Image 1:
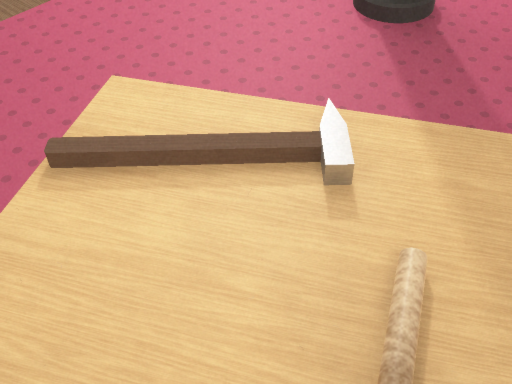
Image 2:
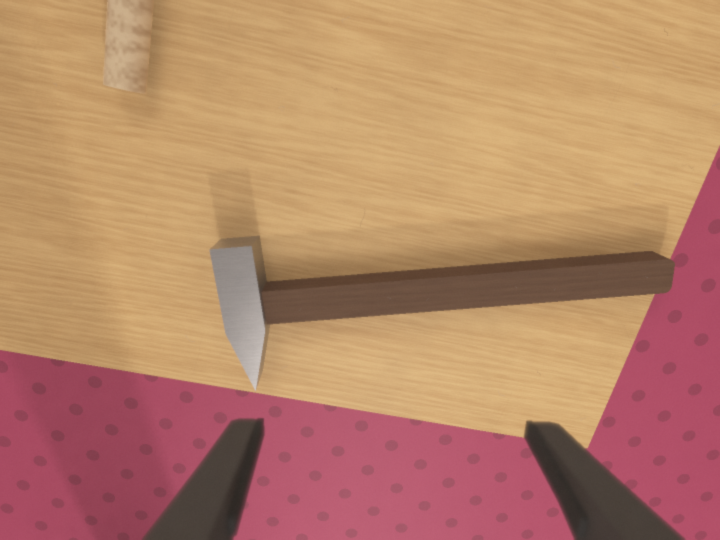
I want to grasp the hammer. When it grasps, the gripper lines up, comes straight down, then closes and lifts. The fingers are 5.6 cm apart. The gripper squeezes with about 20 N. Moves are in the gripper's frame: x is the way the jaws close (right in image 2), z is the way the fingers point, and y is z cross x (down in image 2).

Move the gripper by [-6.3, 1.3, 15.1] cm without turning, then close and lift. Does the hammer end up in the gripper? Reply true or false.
true

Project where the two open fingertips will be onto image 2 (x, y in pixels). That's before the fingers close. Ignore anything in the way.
[198, 263] and [304, 265]

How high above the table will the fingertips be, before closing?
1.2 cm

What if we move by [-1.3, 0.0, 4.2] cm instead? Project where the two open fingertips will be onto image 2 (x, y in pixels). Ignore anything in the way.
[246, 335] and [433, 338]

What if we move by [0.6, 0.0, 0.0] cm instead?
[294, 425] and [553, 428]
